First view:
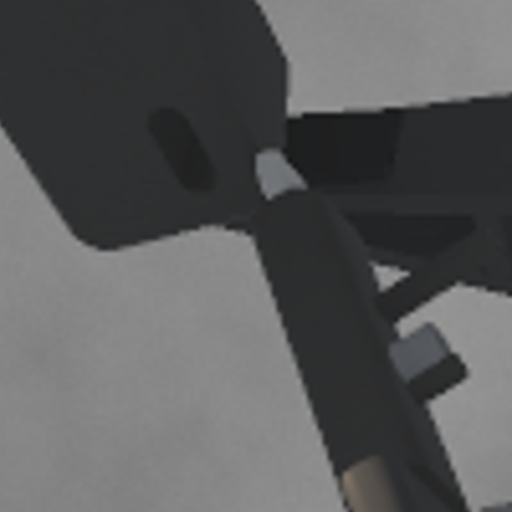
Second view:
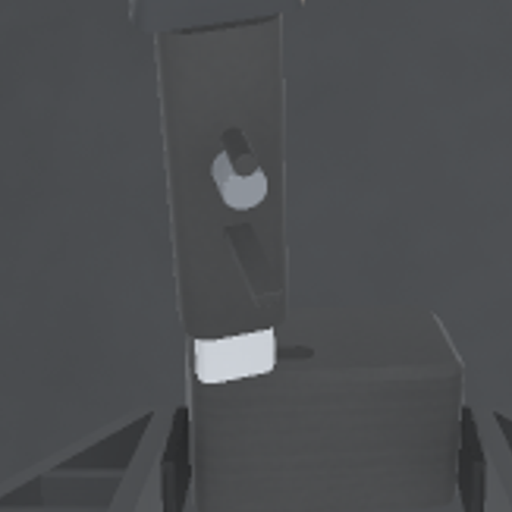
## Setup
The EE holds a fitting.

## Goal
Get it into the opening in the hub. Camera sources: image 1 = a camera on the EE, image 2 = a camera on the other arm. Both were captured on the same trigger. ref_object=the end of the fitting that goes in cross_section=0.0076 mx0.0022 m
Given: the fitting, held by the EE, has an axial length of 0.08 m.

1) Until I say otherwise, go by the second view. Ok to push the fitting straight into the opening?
Not yet. Tilt the fitting's tail end 17° away from the viewer, pivoting on its tip. Twist it 10° clockwise, as seen from its tail end. Move the fitting 3.6 mm to the right and 7.4 mm away from the viewer. Then slide it straight in.
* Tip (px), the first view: (287, 182)
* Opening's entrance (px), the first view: (183, 151)
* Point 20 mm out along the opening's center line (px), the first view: (156, 331)
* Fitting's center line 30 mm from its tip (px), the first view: (382, 440)
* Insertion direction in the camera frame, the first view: [-0.02, -0.79, 0.61]
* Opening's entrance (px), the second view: (273, 353)
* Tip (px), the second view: (236, 371)
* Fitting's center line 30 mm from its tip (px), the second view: (221, 95)
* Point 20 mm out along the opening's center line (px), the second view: (273, 160)
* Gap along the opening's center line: 1.4 mm
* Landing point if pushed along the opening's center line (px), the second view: (236, 384)
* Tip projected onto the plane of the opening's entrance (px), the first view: (288, 170)
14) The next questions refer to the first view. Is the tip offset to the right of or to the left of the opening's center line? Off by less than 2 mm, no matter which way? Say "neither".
Right
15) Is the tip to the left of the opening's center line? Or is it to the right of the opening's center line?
Right
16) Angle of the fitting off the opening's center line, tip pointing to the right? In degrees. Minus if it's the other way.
-16
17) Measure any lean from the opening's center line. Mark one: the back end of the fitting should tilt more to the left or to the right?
left
